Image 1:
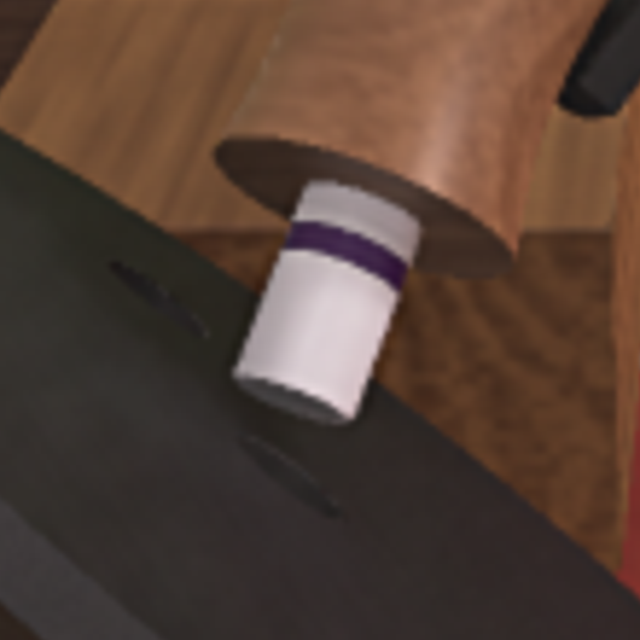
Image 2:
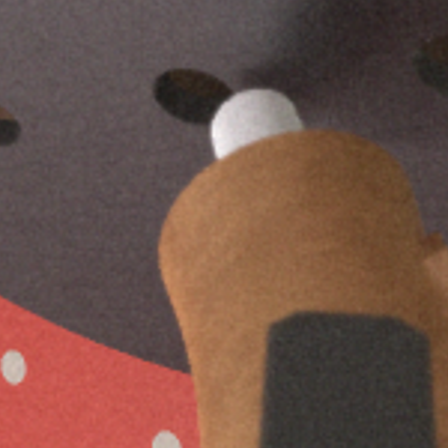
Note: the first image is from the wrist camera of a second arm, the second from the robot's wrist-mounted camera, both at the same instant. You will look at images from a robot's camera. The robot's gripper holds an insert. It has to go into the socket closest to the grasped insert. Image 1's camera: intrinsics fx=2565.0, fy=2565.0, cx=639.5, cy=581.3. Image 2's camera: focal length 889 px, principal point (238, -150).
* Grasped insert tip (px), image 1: (292, 400)
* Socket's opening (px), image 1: (290, 476)
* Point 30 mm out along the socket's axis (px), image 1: (476, 242)
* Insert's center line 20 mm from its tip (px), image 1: (358, 225)
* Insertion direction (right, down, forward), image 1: [-0.63, 0.76, 0.14]
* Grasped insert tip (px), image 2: (254, 122)
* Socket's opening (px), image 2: (194, 98)
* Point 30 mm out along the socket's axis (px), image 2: (136, 283)
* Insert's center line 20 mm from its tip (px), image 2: (286, 225)
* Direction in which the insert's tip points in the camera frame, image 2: [-0.20, -0.38, 0.90]
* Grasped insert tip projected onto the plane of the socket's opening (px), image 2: (260, 98)
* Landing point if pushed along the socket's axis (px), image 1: (265, 434)
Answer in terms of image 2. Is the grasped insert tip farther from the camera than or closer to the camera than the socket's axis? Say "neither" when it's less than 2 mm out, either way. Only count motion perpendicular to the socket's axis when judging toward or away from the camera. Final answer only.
Closer
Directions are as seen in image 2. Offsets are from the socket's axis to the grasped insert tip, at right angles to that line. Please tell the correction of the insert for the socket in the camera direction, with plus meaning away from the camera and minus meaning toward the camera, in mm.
+4.7 mm
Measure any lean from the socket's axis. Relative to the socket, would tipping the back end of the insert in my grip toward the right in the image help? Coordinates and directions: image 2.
No
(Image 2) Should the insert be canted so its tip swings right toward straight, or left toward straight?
Right
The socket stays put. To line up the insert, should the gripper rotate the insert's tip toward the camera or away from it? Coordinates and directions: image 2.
Rotate the tip 19° toward the camera.
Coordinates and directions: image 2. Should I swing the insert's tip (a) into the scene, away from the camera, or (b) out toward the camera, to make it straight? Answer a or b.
b
